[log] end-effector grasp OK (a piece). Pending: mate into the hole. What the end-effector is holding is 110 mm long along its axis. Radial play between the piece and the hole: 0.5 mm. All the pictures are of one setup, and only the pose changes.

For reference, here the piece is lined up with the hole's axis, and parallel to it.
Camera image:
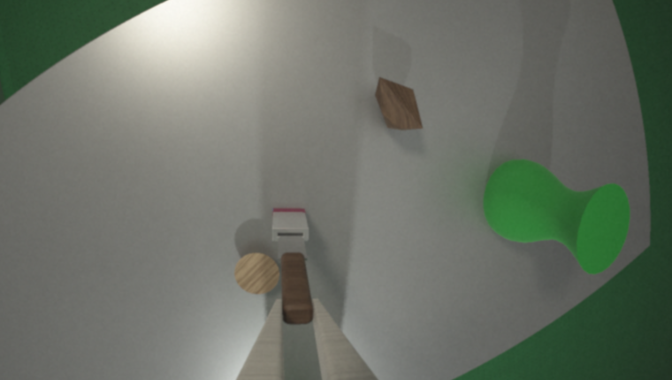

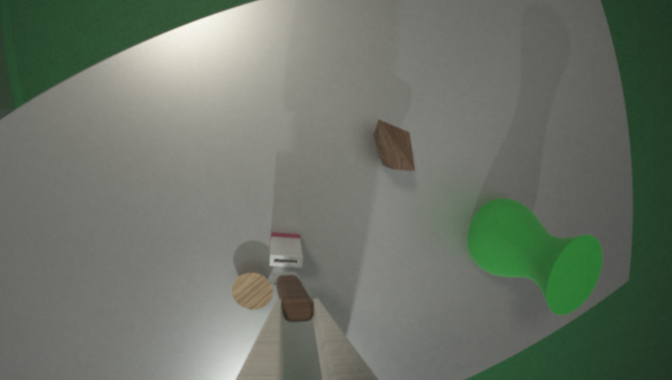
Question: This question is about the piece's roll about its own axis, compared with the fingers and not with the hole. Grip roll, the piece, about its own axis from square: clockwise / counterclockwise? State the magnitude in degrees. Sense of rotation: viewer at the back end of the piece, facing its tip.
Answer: 0°
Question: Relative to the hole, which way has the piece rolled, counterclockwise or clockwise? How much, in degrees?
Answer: 4° counterclockwise
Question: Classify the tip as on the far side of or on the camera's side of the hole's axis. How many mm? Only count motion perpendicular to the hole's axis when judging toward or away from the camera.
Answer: 2.3 mm to the camera's side
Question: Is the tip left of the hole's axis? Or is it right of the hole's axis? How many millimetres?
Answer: 2.8 mm left
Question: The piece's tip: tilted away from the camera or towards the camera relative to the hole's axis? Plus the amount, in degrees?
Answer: 17° away
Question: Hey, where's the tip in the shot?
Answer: (283, 272)
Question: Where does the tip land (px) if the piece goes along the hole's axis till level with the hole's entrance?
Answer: (282, 259)
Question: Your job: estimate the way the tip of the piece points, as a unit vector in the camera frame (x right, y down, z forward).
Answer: [-0.14, 0.04, 0.99]
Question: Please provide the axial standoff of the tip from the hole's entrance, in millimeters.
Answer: 25.0
